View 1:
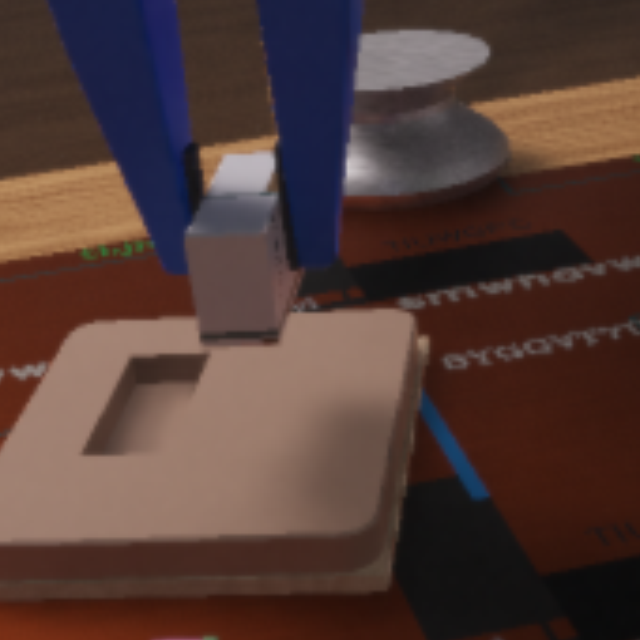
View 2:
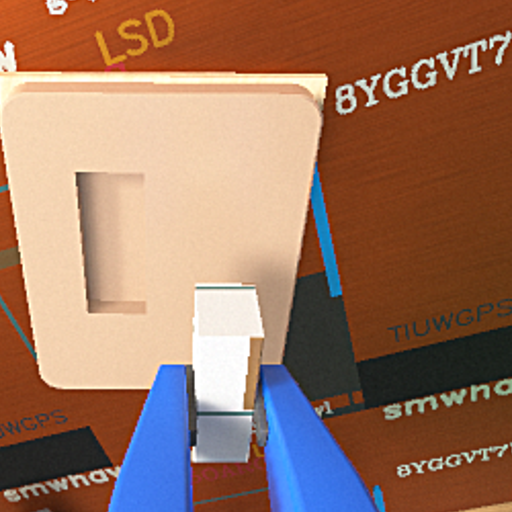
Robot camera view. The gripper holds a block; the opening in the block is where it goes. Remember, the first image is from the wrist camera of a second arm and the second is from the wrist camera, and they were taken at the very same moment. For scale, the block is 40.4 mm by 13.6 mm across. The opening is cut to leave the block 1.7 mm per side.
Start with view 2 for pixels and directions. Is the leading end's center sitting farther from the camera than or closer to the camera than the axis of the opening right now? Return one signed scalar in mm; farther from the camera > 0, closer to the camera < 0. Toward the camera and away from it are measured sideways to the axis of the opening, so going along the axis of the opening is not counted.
13

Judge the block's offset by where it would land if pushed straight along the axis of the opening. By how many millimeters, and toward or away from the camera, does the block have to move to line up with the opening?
13 mm toward the camera.

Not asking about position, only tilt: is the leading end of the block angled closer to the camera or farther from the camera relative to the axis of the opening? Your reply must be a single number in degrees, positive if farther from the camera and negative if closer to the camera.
0

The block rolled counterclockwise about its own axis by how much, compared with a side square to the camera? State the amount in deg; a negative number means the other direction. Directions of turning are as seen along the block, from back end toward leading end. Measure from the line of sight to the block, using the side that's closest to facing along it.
-8

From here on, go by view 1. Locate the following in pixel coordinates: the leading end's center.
[258, 300]

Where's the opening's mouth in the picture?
[148, 401]

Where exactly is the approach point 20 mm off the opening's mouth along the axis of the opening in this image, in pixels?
[130, 306]

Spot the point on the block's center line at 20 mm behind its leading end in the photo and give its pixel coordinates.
[243, 191]

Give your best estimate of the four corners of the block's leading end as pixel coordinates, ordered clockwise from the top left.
[241, 260], [307, 257], [277, 345], [204, 348]

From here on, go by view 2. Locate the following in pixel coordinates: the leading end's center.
[219, 348]

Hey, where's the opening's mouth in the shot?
[113, 249]

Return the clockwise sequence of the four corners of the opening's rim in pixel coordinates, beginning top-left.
[75, 172], [144, 172], [146, 313], [87, 313]

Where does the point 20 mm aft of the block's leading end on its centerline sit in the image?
[225, 405]

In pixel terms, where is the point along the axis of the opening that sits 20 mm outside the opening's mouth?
[108, 292]

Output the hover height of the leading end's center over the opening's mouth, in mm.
26 mm

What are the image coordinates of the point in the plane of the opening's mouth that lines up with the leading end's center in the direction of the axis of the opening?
[213, 289]

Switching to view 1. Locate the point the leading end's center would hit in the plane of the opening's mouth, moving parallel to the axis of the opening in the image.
[276, 427]
